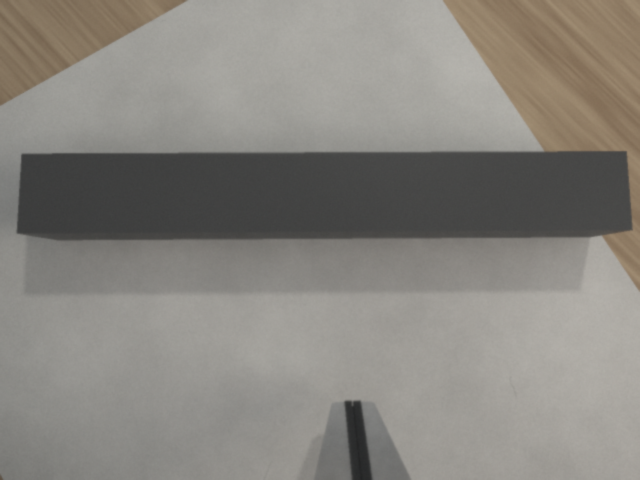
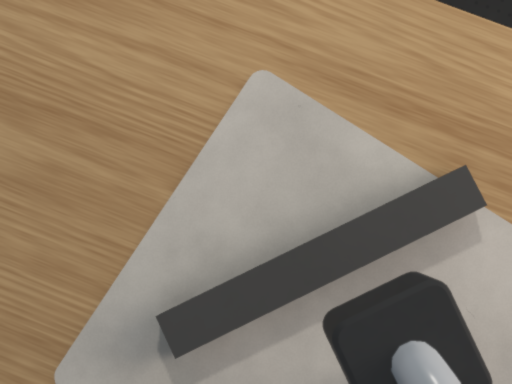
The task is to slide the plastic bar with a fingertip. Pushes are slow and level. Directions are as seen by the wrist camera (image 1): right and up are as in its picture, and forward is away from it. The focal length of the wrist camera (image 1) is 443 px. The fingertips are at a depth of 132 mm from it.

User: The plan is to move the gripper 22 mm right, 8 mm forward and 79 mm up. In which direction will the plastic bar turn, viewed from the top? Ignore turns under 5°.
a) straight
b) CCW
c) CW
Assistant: b
